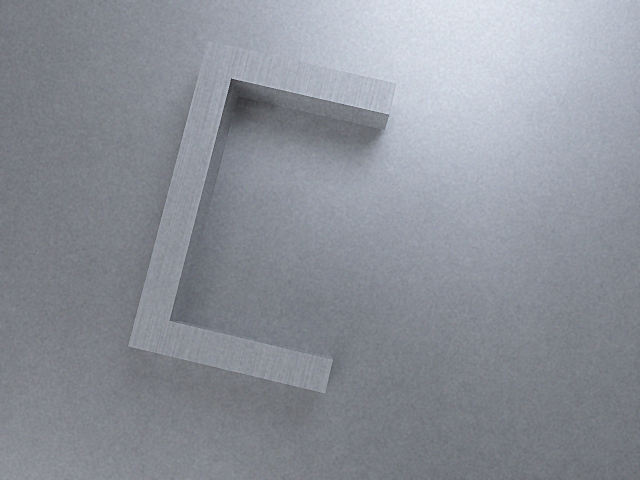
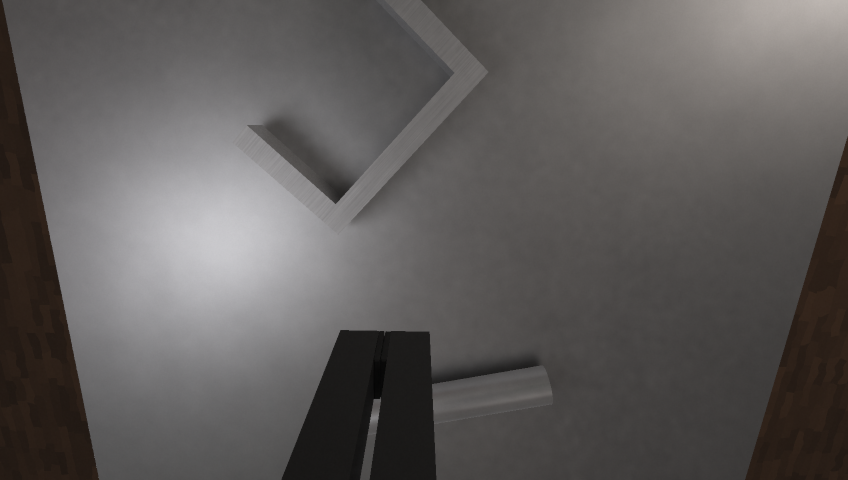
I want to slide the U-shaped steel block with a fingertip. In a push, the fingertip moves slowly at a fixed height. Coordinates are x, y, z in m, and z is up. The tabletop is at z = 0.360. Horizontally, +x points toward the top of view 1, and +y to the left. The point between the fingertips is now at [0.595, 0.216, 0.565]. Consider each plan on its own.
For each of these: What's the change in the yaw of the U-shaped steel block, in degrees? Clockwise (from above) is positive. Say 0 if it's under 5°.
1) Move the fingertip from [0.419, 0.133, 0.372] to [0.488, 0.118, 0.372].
-17
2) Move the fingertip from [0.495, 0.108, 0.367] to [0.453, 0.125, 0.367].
11
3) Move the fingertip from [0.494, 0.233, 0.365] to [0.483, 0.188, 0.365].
-16
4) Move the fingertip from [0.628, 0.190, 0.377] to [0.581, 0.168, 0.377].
8
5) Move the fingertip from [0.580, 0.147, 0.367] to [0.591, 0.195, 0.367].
-20
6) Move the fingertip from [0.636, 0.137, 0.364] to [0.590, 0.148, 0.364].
0
